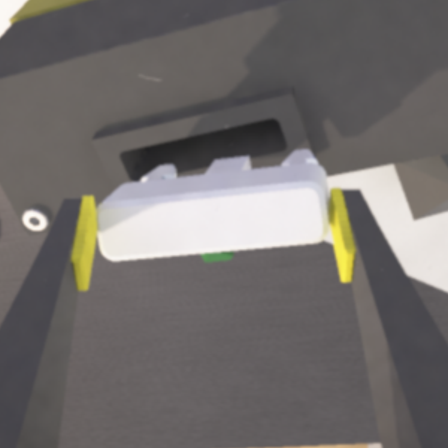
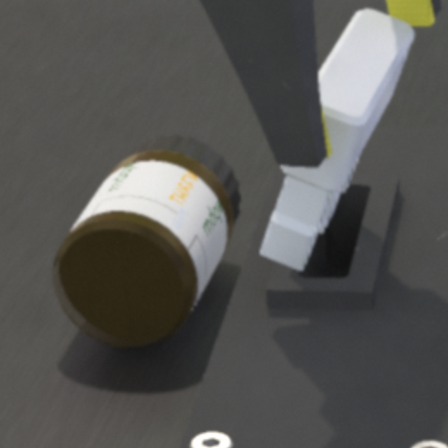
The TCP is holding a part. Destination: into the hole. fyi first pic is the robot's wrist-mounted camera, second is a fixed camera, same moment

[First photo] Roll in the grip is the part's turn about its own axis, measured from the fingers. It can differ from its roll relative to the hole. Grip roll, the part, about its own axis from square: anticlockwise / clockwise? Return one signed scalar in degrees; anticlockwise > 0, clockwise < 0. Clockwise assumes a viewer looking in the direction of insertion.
7
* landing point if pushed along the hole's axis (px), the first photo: [238, 160]
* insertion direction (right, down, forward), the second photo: [0.10, 0.88, 0.47]

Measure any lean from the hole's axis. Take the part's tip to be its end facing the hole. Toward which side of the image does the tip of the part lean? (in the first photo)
Right

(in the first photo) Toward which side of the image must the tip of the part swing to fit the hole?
Left

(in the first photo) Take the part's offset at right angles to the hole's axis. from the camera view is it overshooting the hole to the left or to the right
to the right

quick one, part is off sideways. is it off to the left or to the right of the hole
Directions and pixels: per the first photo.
to the right

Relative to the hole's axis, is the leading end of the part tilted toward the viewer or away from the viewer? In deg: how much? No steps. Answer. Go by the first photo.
away, 20°

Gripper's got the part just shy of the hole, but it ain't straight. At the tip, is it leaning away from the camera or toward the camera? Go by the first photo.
Away

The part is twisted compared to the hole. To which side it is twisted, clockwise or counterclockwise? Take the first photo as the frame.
Clockwise

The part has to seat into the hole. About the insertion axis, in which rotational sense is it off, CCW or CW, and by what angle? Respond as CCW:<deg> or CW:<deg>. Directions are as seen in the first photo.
CW:7
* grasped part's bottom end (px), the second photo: [305, 217]
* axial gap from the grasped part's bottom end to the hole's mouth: 5.8 mm
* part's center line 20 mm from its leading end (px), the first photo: [219, 202]
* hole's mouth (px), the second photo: [335, 229]
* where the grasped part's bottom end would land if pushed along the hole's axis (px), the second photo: [306, 247]
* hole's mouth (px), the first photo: [201, 151]
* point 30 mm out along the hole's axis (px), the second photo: [329, 73]
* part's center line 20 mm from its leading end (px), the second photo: [340, 122]
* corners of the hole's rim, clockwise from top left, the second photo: [324, 184], [371, 184], [347, 278], [296, 277]
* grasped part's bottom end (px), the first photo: [235, 175]
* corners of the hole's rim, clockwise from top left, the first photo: [117, 152], [277, 116], [289, 150], [131, 183]
